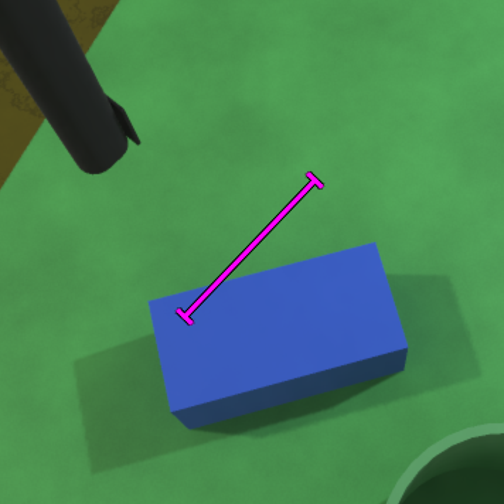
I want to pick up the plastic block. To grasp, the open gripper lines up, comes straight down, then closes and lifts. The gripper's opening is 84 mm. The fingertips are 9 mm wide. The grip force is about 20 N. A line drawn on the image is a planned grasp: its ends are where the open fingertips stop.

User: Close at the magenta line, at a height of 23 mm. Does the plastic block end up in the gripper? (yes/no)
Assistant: no
